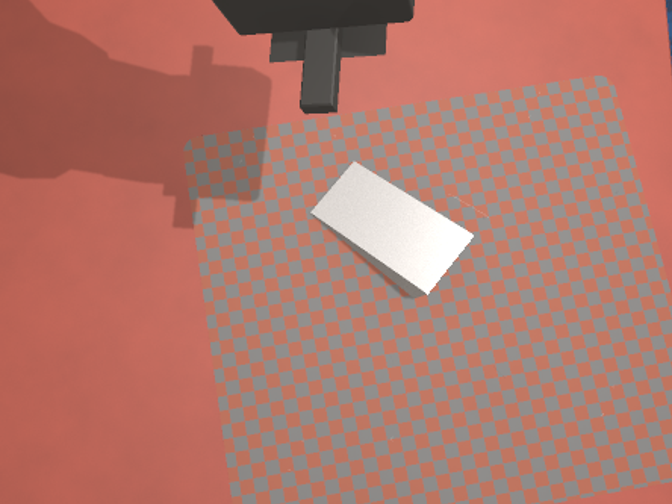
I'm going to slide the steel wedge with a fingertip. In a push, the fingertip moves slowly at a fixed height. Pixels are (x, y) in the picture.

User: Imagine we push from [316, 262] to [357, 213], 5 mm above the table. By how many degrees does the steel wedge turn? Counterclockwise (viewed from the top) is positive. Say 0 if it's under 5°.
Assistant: -26
